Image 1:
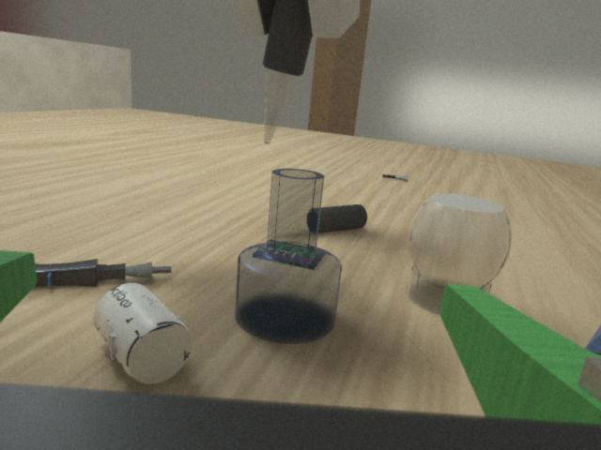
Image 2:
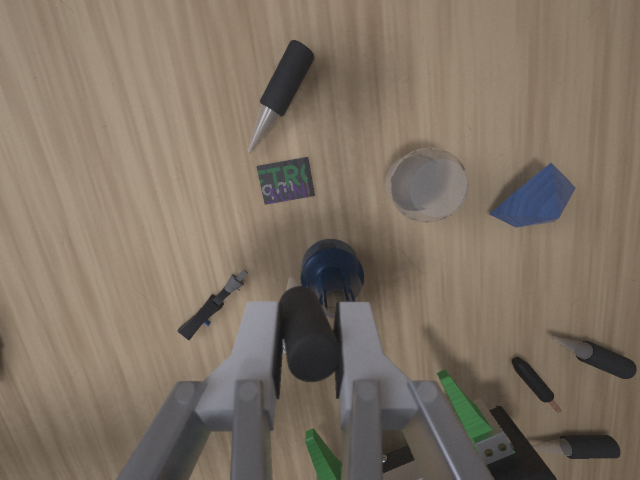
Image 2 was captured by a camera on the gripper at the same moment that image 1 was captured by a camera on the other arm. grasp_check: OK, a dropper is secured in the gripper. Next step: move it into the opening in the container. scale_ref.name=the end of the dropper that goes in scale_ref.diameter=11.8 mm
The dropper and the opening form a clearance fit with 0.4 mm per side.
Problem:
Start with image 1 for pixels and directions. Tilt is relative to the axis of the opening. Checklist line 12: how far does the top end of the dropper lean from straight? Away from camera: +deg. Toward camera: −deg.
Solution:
-4°
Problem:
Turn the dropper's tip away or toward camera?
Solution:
toward
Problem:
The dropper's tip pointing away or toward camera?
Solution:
away
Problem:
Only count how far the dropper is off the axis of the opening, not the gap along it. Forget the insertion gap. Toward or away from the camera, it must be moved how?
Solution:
Toward the camera
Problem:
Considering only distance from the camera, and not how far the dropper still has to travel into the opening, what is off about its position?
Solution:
It is too far from the camera
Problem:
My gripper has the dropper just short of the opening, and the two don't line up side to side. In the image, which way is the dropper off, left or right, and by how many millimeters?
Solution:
Left, 12 mm
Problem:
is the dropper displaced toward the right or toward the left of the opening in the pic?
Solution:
toward the left
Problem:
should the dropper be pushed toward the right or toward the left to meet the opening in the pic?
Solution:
toward the right
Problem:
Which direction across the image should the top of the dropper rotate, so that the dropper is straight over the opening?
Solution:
Left
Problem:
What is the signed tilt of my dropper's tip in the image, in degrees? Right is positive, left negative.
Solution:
-8°
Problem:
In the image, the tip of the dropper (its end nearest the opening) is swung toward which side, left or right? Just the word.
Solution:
left
